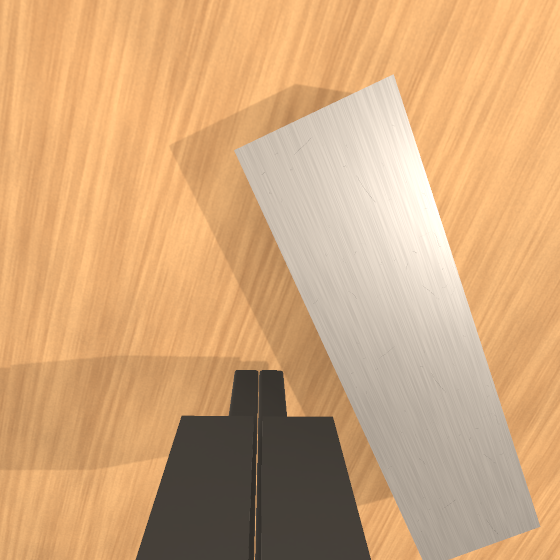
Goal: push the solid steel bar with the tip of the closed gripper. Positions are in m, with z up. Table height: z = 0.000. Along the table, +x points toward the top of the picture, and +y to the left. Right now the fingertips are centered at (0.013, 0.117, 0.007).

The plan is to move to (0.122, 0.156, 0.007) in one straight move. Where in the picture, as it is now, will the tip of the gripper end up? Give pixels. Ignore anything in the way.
(95, 15)

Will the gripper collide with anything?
No.

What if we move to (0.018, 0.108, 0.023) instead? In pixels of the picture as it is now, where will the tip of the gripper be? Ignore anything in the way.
(289, 411)

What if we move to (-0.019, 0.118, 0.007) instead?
(259, 473)
